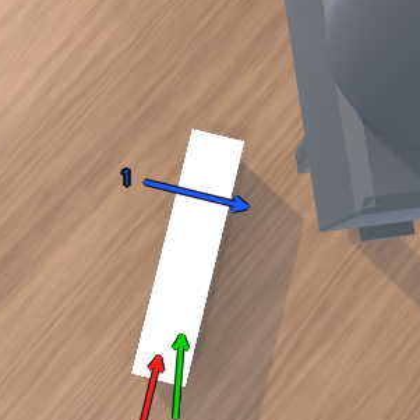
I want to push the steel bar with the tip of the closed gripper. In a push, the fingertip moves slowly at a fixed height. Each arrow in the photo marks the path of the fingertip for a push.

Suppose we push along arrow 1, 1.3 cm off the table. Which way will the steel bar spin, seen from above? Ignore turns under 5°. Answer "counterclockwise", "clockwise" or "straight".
clockwise
